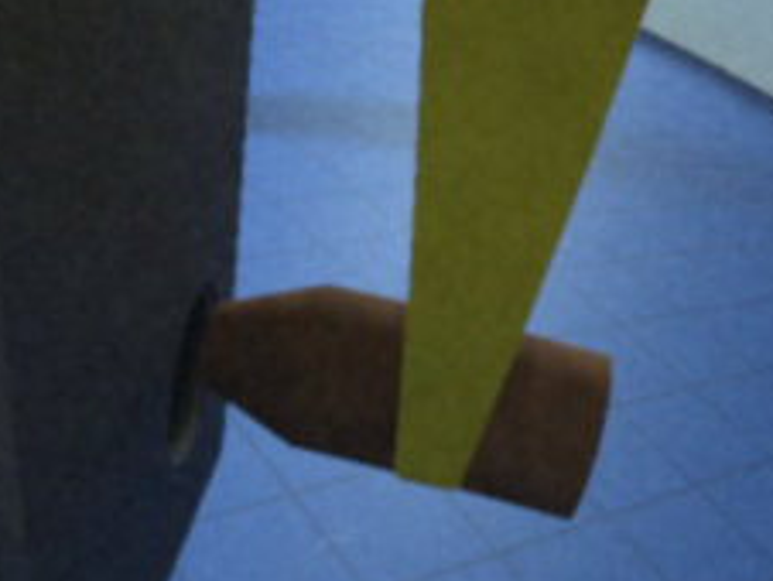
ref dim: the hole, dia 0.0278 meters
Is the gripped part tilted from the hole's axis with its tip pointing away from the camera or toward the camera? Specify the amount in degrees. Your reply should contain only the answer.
Away, 3°
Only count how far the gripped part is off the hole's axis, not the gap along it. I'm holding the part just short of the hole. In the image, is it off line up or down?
up
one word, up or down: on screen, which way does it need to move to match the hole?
down
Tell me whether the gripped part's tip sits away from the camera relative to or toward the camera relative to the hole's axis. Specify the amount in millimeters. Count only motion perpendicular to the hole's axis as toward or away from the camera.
Can't tell exactly from this view: somewhere between 8.0 mm toward and 5.0 mm away. A closer look or another angle would help.
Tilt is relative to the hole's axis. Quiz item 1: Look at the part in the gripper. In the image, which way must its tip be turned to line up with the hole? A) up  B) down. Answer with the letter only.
B
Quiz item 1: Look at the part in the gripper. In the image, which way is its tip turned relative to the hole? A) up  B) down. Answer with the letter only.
A
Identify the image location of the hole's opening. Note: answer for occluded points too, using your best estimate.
(195, 373)
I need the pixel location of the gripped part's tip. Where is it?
(212, 343)
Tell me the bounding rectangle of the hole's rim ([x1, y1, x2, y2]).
[171, 292, 216, 453]
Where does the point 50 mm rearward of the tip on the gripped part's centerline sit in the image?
(514, 417)
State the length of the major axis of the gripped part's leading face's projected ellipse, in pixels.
84 px
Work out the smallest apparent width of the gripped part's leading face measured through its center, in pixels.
20 px
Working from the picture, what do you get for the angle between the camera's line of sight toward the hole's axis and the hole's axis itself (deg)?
79°
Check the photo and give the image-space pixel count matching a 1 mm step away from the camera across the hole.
1.2
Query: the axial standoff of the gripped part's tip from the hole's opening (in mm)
2.6 mm
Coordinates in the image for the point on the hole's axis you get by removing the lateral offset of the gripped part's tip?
(210, 375)
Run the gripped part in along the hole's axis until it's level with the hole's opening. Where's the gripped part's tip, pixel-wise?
(197, 341)
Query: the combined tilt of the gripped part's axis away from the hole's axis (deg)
3°
